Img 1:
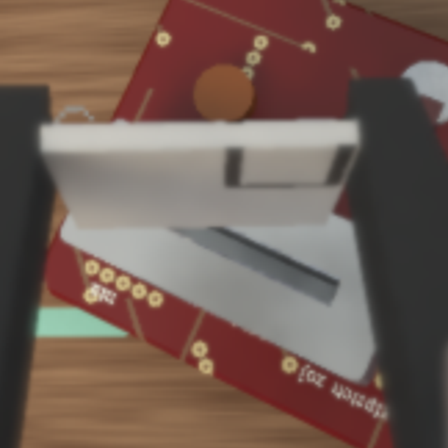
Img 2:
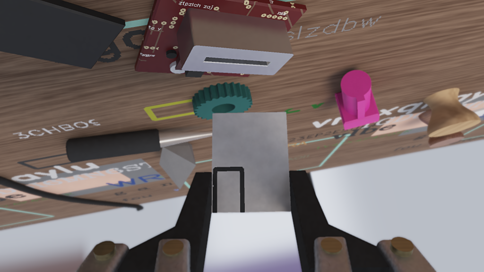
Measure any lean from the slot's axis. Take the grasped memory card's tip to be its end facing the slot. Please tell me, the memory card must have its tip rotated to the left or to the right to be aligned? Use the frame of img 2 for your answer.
To the left.
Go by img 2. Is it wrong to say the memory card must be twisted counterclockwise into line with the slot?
Yes
